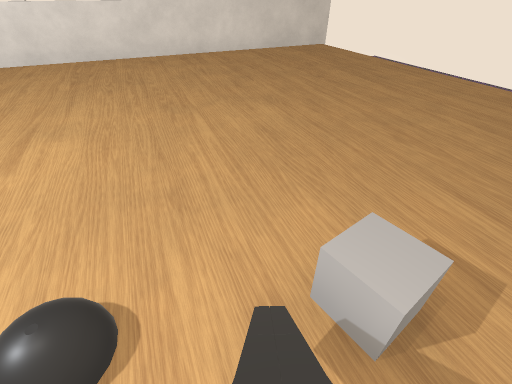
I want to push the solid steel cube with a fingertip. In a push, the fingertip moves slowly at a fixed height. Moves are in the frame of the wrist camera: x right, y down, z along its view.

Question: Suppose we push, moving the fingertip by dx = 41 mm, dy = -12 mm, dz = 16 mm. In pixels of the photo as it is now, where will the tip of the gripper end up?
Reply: (354, 281)

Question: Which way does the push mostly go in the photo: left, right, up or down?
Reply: right

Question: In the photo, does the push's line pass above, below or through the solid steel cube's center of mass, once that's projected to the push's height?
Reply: Through it

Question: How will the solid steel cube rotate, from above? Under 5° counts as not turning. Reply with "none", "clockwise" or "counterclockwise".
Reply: none

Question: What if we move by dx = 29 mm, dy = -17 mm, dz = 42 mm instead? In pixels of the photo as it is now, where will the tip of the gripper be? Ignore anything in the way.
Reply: (315, 257)

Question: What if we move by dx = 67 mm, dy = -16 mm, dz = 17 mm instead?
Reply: (406, 272)

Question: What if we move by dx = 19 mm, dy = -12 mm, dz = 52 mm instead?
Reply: (296, 261)
